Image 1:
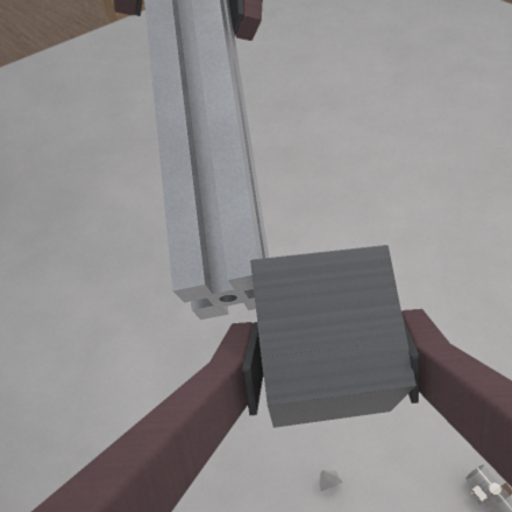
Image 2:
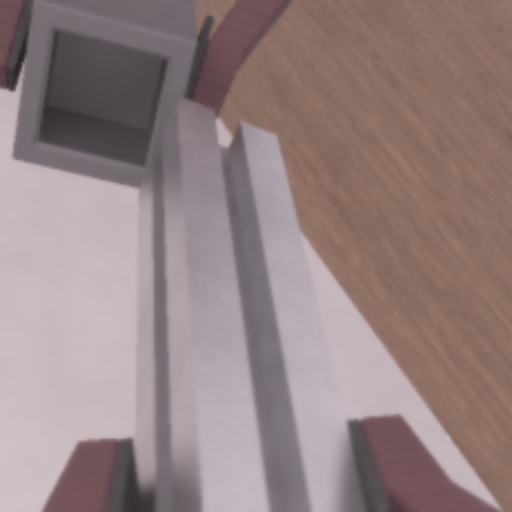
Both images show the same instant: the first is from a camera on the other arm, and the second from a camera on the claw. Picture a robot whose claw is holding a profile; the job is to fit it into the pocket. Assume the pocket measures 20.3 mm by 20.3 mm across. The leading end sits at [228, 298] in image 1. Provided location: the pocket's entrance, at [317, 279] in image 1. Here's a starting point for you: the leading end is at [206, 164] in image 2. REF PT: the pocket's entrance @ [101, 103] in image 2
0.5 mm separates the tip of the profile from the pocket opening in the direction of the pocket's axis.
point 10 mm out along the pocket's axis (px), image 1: [311, 241]
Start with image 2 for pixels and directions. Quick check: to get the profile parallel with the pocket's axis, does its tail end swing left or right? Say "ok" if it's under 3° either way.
ok
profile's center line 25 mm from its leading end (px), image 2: [212, 224]
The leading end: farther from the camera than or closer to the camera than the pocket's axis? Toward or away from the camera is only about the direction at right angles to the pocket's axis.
farther
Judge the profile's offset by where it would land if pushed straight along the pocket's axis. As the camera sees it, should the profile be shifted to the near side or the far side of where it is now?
the near side
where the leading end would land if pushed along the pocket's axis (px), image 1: [228, 300]
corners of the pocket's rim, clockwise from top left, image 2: [54, 31], [168, 61], [144, 169], [37, 143]
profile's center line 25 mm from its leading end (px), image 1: [216, 207]
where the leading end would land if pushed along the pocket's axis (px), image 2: [206, 163]
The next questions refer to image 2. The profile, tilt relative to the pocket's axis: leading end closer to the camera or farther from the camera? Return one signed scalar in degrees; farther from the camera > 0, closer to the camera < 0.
-1
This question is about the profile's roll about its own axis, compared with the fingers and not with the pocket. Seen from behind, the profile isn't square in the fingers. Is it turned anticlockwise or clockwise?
clockwise
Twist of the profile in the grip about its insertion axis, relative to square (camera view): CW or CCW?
CW
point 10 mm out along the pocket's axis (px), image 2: [98, 123]
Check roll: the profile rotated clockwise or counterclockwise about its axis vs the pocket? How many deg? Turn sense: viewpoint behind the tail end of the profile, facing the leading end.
8° clockwise
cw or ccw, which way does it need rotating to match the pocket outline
ccw
